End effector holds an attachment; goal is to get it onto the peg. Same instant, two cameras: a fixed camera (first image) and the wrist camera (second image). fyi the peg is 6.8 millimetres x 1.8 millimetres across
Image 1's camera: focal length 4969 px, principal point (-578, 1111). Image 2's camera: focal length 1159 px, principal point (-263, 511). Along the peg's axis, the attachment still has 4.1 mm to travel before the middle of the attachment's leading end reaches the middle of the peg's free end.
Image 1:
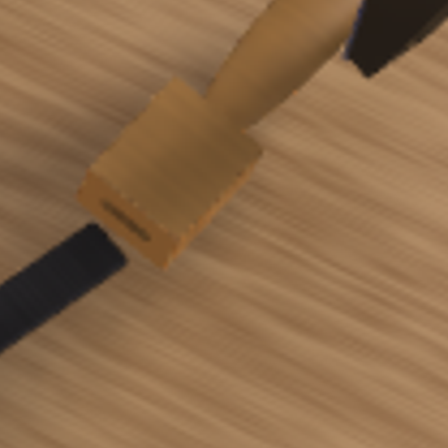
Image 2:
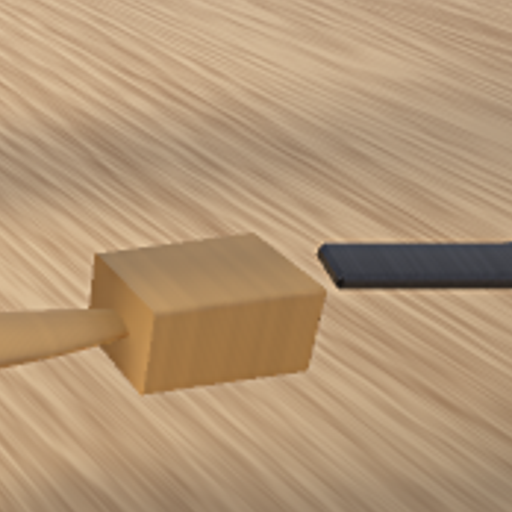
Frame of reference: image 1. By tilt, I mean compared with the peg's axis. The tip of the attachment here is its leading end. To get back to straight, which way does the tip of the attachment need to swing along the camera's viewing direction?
Away from the camera
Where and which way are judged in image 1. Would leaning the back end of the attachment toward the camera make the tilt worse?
No
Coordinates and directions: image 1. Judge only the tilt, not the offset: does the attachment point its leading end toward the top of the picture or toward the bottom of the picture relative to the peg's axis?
Down
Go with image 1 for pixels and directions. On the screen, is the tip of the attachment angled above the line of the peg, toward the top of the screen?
No
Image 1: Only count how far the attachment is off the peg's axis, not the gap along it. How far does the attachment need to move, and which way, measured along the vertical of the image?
1 mm toward the bottom
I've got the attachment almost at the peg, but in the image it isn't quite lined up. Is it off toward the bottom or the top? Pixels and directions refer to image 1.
top
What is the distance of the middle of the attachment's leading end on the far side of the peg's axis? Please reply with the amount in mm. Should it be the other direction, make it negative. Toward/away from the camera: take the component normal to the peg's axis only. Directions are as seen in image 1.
+3
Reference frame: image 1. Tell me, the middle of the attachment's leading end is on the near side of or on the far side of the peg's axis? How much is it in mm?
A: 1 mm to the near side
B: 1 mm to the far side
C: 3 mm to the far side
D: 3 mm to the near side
C
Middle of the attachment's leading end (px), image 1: (125, 220)
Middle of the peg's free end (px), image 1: (111, 241)
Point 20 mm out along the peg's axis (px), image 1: (244, 149)
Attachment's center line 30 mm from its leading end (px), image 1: (282, 49)
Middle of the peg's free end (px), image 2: (326, 266)
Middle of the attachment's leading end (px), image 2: (280, 299)
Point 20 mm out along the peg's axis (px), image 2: (112, 267)
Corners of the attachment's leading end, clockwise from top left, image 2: (253, 229), (329, 288), (309, 373), (238, 309)
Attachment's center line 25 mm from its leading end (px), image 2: (28, 335)
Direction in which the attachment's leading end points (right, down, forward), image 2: [0.99, -0.15, 0.06]
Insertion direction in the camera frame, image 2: [1.00, 0.01, -0.09]
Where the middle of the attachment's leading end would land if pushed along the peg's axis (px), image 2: (325, 299)
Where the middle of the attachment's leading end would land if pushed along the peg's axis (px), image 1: (98, 239)
